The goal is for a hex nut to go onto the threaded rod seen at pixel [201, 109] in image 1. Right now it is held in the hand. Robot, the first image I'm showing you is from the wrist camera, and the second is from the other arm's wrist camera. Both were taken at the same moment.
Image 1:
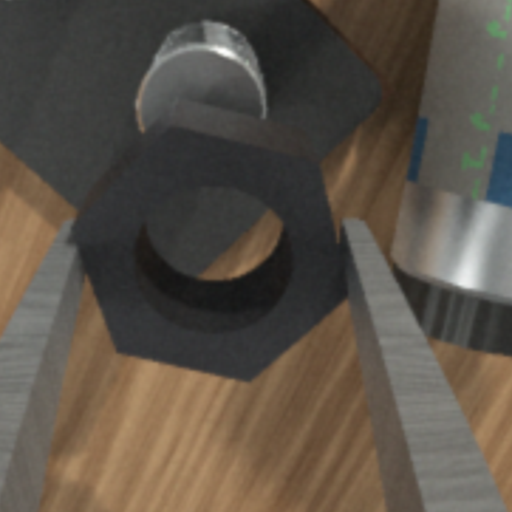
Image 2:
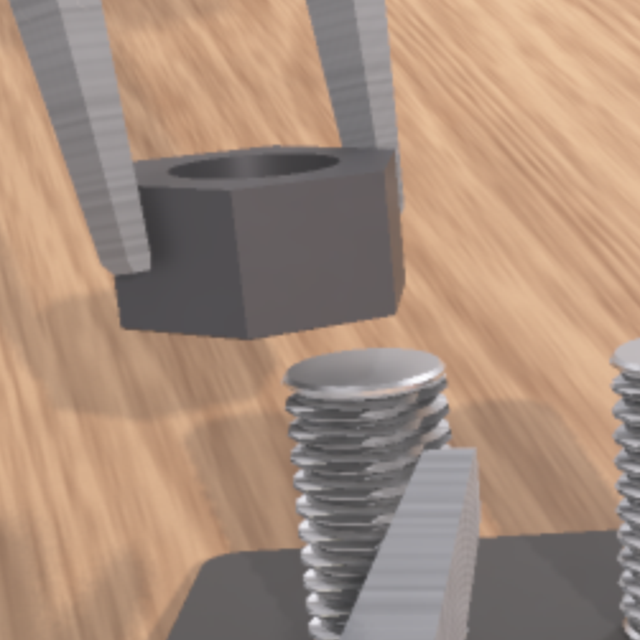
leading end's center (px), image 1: (213, 217)
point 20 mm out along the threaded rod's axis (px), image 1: (198, 137)
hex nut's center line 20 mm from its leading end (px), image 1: (212, 261)
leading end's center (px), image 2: (269, 305)
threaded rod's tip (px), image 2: (363, 366)
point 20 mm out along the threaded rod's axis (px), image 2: (350, 227)
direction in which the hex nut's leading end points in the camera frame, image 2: [0.04, 0.94, 0.33]
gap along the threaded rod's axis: 7.2 mm
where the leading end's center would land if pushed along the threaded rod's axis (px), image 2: (275, 353)
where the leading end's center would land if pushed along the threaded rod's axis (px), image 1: (214, 203)
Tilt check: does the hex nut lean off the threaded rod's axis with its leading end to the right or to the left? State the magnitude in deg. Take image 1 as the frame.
0°
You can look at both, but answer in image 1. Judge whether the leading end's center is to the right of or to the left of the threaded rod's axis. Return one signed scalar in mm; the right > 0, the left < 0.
3.3
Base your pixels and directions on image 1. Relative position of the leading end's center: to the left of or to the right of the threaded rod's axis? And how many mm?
right, 3.3 mm
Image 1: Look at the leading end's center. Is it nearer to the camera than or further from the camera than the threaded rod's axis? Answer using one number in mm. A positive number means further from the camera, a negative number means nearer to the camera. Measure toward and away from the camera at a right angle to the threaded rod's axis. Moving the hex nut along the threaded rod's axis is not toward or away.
17.5
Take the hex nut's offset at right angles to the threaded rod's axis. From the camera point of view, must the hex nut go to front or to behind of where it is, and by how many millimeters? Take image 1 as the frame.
To front, 17.5 mm
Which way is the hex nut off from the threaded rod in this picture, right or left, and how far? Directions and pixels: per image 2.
Left, 12.4 mm
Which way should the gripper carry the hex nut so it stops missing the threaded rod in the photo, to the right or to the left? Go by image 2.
It should carry it to the right.
